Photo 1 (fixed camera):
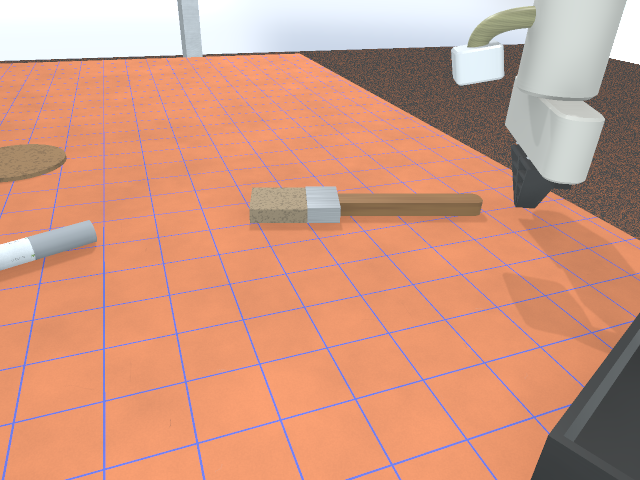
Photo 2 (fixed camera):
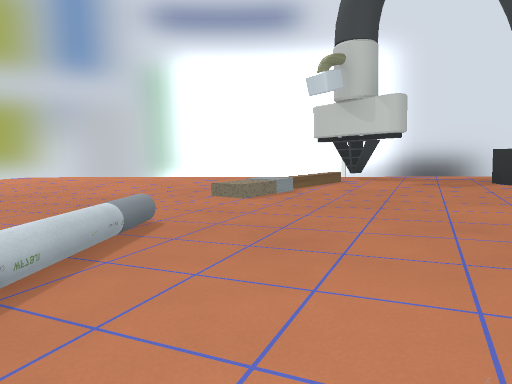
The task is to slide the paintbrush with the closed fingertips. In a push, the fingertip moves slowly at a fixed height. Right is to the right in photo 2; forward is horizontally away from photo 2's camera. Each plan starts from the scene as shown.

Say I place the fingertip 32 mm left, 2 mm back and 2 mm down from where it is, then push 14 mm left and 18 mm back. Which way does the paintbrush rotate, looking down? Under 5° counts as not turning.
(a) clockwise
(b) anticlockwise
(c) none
c

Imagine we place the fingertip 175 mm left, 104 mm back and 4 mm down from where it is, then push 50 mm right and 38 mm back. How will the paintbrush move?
It slides, and turns counterclockwise by about 20° (seen from above).

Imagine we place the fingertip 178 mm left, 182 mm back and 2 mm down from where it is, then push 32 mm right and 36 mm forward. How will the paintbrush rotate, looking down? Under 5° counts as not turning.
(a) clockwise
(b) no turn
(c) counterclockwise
b
